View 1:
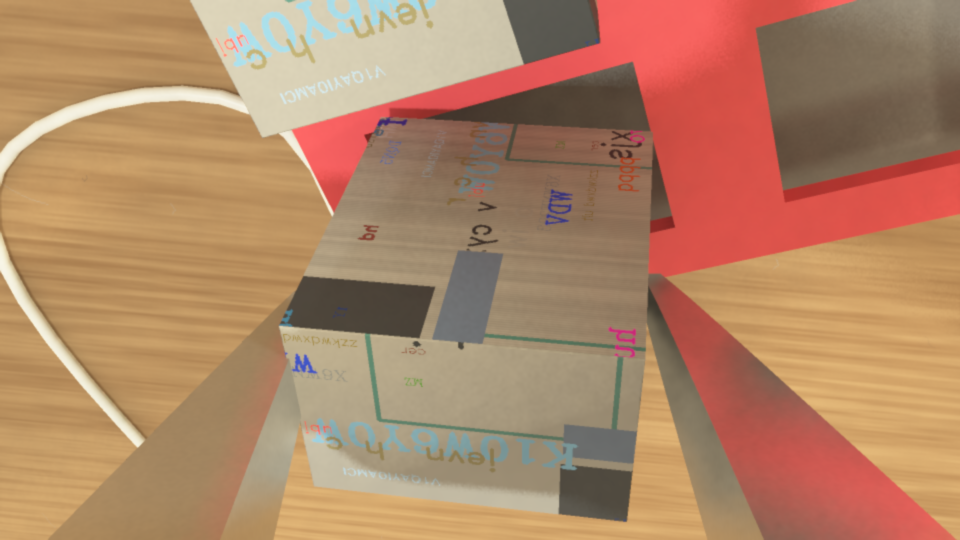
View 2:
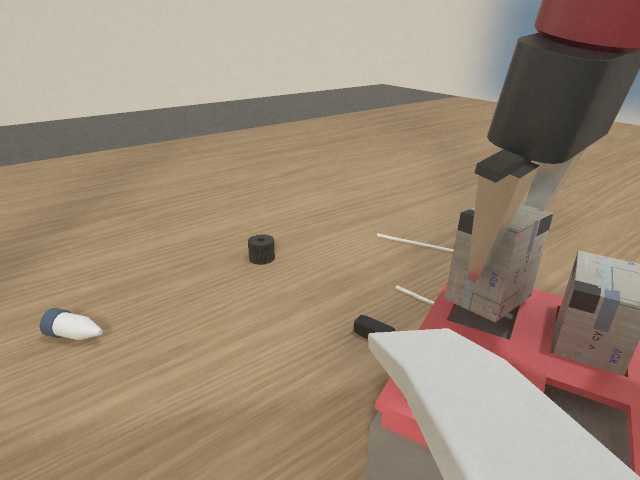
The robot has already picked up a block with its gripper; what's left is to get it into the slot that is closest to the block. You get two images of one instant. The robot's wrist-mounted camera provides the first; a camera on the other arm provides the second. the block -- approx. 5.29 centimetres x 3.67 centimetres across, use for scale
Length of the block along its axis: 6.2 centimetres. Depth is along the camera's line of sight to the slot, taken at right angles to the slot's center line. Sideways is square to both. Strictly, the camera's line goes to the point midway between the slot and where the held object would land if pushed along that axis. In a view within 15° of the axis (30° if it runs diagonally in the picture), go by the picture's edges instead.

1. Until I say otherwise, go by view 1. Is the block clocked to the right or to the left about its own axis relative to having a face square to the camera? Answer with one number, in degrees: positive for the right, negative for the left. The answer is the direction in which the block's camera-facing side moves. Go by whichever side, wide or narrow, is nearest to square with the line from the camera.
-11
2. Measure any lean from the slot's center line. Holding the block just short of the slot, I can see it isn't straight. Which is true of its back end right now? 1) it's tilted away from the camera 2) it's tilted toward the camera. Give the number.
1
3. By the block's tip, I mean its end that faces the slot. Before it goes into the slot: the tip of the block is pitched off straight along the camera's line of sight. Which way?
Toward the lens
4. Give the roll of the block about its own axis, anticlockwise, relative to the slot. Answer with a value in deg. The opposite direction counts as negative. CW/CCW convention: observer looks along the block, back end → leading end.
-17
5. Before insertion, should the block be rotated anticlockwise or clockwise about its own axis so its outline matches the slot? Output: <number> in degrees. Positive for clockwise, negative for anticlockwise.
-17
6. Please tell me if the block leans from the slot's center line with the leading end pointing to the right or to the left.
right
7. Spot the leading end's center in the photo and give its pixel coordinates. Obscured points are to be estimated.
x=514, y=202
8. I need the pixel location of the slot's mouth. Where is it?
x=522, y=182
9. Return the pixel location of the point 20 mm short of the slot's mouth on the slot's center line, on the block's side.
x=519, y=236
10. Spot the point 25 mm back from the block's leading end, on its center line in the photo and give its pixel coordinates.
x=497, y=278
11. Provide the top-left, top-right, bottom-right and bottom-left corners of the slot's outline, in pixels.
x=363, y=134, x=633, y=61, x=675, y=227, x=431, y=282
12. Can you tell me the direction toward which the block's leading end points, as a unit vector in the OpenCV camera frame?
[0.16, -0.62, 0.77]
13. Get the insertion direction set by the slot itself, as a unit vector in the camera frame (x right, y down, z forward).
[0.07, -0.60, 0.80]
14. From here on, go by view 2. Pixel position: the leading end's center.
x=488, y=297
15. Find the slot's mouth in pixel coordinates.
x=485, y=307
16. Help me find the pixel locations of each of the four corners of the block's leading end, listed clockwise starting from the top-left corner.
x=444, y=299, x=482, y=277, x=530, y=296, x=495, y=322
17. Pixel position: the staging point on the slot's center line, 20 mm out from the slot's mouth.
x=491, y=283
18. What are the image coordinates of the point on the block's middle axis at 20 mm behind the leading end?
x=494, y=271
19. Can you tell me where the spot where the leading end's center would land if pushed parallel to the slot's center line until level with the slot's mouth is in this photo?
x=486, y=306
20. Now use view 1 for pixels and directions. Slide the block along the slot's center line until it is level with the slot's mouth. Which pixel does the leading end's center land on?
x=516, y=184
